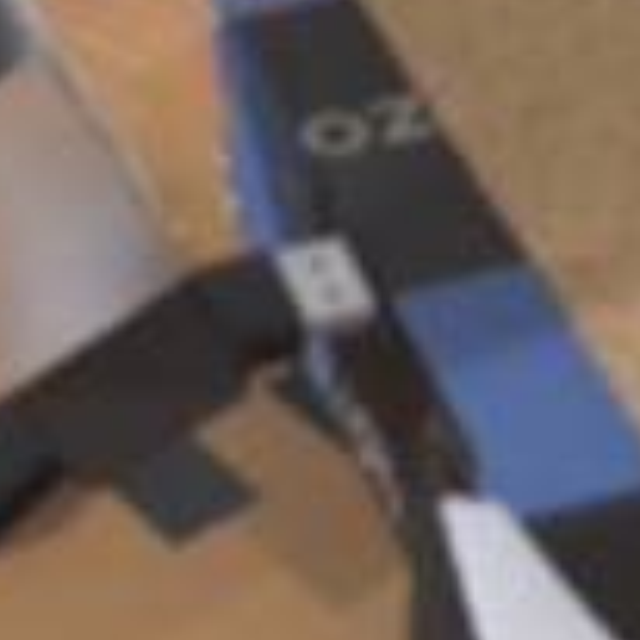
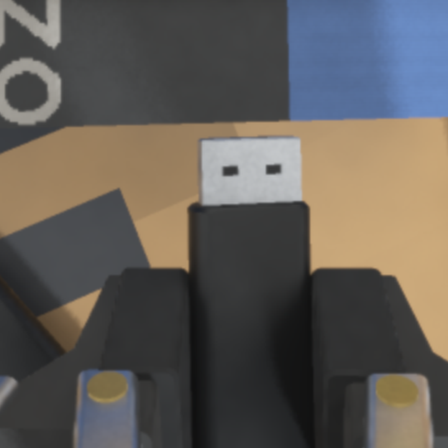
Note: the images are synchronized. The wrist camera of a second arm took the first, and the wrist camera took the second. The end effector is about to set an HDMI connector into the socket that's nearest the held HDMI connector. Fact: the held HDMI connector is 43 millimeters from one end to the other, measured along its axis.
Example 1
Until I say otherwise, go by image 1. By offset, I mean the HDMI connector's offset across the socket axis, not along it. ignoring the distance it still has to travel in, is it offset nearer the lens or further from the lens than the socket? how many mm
nearer the lens, 9.5 mm
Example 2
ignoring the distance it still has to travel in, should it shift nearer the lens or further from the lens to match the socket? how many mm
further from the lens, 9.5 mm
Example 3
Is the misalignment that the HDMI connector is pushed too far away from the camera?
No
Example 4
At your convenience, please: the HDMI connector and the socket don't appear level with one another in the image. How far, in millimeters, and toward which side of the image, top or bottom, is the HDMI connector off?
Toward the top, 3.8 mm
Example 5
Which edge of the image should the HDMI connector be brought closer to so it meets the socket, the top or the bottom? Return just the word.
bottom
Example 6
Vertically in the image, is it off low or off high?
High
